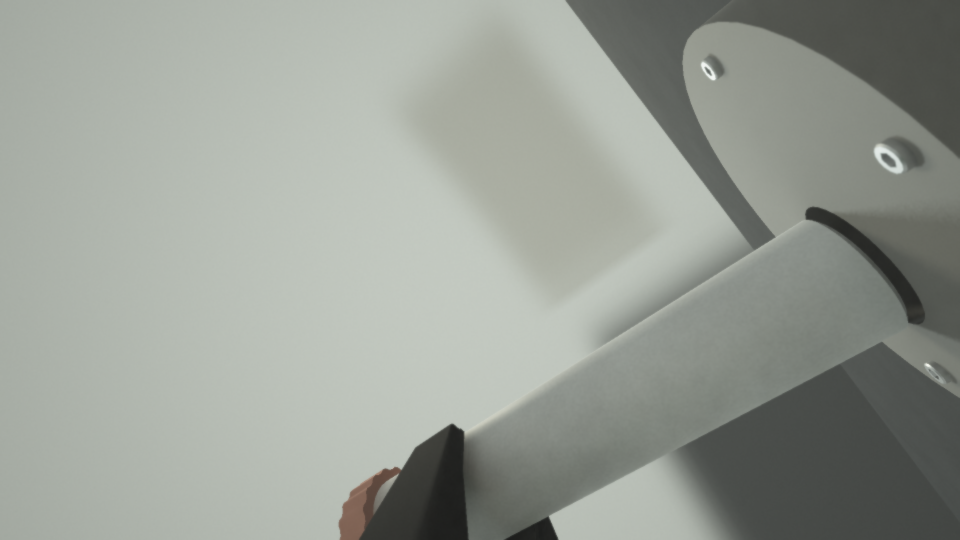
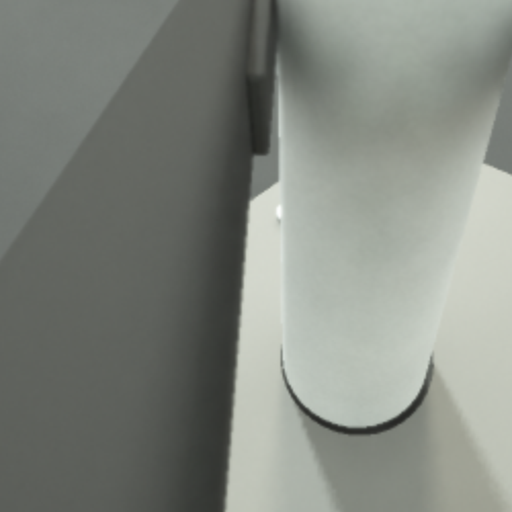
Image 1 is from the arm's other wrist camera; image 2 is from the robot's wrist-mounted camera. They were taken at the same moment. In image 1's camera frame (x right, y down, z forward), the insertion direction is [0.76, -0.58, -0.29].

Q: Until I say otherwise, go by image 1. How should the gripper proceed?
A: It's lined up and straight, so guide it straight in.
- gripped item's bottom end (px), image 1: (853, 270)
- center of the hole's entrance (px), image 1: (859, 263)
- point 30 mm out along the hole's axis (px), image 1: (722, 344)
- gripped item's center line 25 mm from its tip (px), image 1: (738, 337)
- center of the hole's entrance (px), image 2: (357, 357)
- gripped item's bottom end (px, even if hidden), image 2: (354, 355)
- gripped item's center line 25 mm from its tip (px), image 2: (362, 294)
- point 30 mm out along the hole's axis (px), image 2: (364, 282)
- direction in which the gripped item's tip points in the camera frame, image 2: [-0.01, 0.66, 0.75]
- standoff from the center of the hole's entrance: 2 mm
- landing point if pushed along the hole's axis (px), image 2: (354, 358)
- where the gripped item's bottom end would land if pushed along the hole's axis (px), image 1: (861, 266)
